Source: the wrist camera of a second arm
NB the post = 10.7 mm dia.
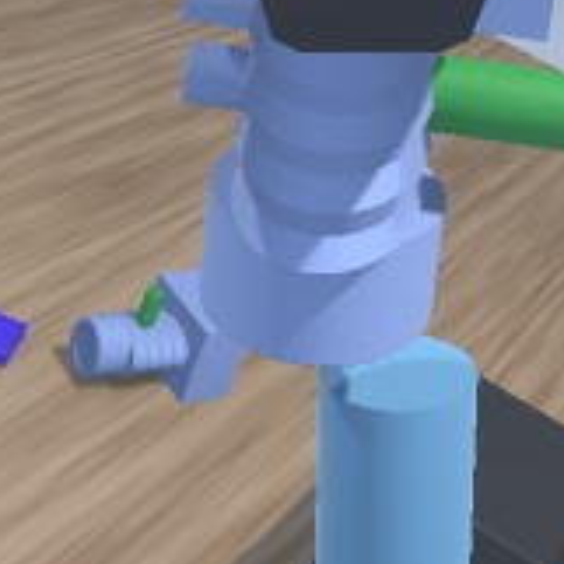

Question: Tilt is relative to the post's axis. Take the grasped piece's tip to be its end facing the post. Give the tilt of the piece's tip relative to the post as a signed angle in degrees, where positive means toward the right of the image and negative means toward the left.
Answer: -5°

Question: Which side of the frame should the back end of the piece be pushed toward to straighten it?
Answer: Left

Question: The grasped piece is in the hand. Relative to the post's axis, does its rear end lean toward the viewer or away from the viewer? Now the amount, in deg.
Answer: 6 deg toward

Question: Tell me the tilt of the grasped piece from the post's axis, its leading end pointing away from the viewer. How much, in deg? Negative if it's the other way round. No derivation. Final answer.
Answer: +6

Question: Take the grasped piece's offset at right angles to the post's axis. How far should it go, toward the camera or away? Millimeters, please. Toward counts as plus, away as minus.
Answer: -3.8 mm

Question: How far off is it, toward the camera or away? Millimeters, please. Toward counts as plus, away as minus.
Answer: +3.8 mm

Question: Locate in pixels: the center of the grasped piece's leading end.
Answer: [314, 300]

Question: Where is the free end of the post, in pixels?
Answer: [398, 370]

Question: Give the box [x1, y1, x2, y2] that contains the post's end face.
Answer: [318, 333, 476, 411]

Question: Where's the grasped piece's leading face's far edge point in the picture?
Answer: [320, 241]

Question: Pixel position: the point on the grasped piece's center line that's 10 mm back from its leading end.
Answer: [332, 161]

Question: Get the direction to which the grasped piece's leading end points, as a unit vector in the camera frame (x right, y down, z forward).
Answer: [-0.13, 0.94, 0.32]

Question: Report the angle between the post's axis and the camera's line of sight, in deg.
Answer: 62

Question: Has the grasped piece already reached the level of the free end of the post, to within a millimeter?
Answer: no

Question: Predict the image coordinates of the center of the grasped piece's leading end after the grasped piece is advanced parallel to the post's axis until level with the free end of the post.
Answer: [313, 397]

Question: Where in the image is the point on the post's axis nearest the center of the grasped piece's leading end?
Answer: [400, 276]
